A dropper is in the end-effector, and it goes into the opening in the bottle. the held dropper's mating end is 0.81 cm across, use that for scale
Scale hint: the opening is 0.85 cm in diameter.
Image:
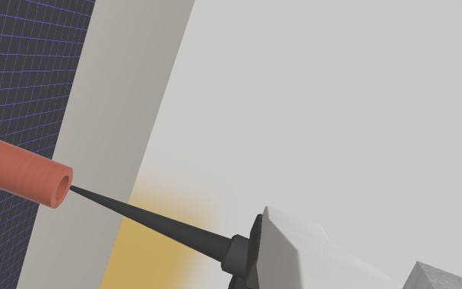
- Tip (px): (71, 187)
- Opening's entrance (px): (62, 187)
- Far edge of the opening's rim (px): (66, 189)
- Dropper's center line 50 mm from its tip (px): (215, 246)
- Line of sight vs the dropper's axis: 66°
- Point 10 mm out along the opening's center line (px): (92, 199)
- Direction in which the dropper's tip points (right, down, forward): [-0.93, -0.37, 0.04]
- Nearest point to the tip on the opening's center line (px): (69, 190)
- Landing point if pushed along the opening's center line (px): (63, 184)
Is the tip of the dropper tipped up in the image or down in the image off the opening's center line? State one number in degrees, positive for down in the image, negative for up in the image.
-1
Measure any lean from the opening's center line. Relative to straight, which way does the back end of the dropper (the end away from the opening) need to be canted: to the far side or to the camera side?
Far side
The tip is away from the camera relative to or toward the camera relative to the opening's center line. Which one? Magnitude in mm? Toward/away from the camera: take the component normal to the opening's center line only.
Away, 0.2 mm
